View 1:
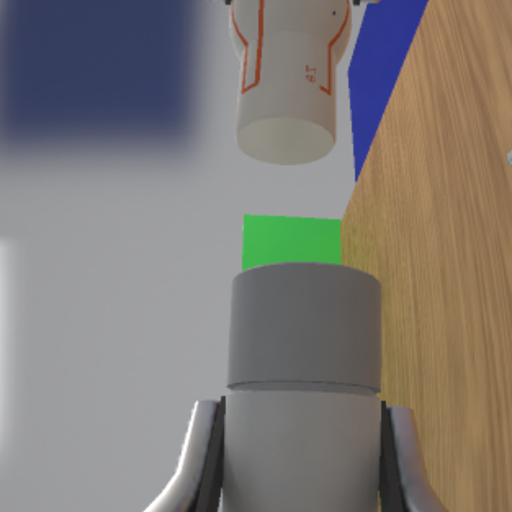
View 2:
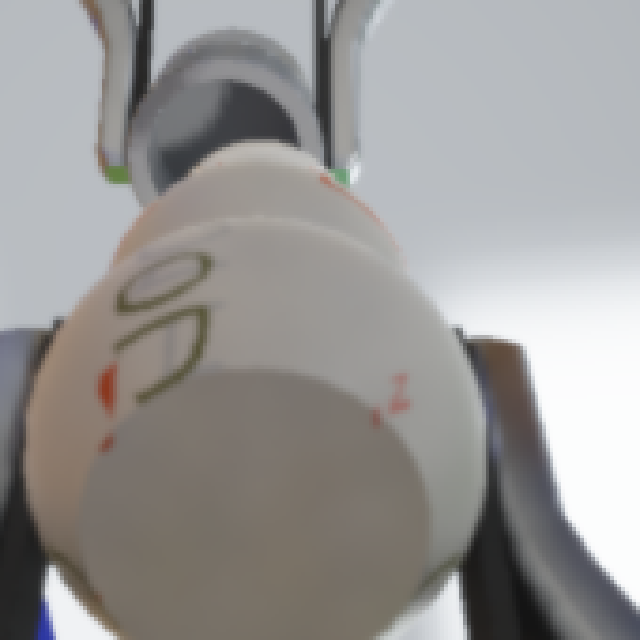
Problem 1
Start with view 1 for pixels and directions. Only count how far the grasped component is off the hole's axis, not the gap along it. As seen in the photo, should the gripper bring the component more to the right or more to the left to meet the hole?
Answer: It should bring it more to the right.
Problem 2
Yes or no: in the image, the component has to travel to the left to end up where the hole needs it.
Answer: No
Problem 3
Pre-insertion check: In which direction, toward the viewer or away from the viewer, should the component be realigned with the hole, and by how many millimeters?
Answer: Toward the viewer, 2.4 mm
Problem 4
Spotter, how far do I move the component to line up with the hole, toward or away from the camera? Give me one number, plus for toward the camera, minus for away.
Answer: +2.4 mm
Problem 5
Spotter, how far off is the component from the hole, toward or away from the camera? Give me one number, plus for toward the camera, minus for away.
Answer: -2.4 mm
